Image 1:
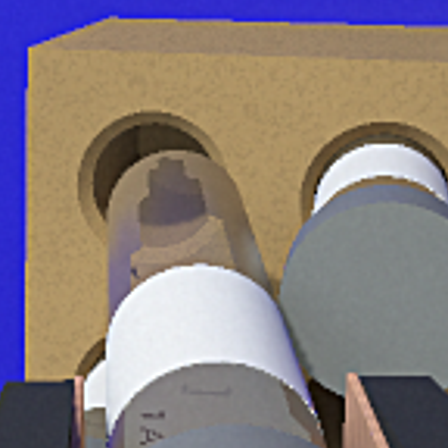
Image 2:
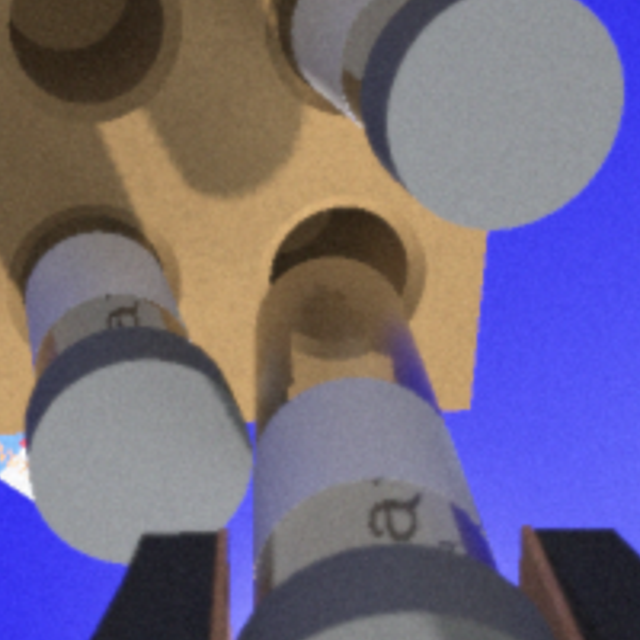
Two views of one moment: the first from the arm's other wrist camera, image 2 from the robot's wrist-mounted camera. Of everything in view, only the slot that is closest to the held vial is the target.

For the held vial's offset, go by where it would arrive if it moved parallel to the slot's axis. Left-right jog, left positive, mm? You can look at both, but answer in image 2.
-6 mm
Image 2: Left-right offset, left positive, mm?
6 mm
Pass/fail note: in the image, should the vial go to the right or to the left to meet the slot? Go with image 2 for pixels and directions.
To the right
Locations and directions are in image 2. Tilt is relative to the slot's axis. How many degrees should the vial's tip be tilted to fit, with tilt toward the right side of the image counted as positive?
-11.0°
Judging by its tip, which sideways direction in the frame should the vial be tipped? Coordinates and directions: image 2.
Left
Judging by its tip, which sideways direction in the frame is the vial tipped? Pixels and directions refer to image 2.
Right
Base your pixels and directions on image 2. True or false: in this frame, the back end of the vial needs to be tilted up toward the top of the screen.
False
